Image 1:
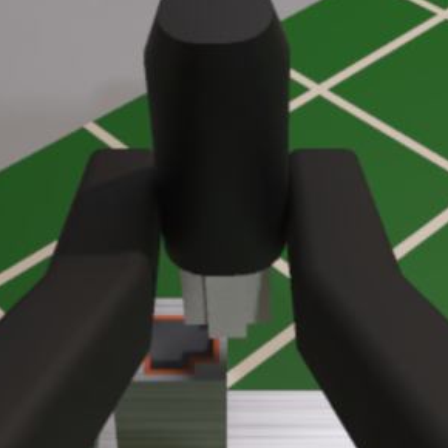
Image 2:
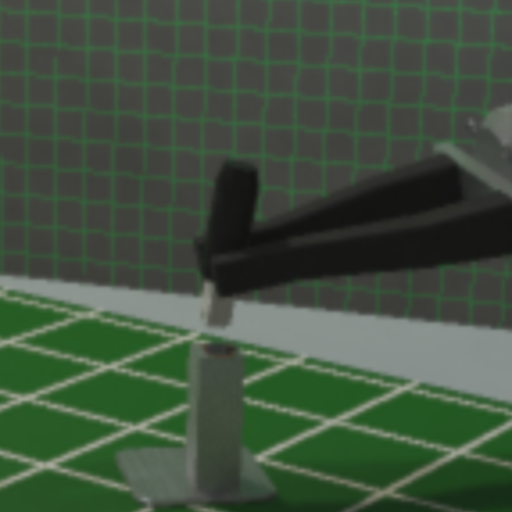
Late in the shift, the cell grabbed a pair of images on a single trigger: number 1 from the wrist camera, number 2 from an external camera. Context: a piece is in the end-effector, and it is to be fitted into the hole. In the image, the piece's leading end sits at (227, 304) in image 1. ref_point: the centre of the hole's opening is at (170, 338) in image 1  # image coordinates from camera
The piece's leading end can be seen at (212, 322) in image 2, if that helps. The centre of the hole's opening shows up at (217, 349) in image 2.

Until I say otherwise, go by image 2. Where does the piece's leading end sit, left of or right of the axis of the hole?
Left
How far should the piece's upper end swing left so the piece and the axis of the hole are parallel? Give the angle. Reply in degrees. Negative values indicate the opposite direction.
8
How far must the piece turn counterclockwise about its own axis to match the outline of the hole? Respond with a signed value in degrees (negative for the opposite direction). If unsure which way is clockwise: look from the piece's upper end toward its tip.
0
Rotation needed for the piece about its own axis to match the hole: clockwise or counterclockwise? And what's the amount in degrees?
0 deg
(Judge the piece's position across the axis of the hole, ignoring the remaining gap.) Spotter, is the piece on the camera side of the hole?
No
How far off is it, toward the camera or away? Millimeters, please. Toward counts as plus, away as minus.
-7.8 mm
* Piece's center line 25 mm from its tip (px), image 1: (222, 185)
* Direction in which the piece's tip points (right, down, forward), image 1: [0.03, 0.69, 0.72]
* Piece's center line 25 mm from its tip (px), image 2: (225, 248)
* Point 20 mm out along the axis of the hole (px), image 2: (219, 289)
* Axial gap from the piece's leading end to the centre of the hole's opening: 6.8 mm
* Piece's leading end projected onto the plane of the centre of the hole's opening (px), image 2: (211, 342)
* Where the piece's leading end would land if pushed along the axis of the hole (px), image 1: (227, 337)
